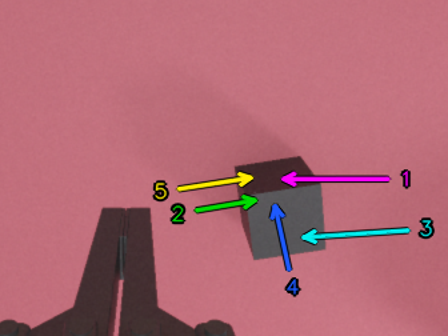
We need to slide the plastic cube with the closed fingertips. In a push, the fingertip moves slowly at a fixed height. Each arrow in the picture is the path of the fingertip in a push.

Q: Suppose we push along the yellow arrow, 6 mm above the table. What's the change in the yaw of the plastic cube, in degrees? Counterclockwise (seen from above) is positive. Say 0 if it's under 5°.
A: -26

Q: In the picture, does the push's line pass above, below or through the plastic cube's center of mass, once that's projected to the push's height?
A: Above it

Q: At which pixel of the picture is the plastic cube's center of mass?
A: (278, 206)

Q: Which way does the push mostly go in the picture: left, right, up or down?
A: right

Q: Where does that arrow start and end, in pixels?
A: From (179, 189) to (250, 177)
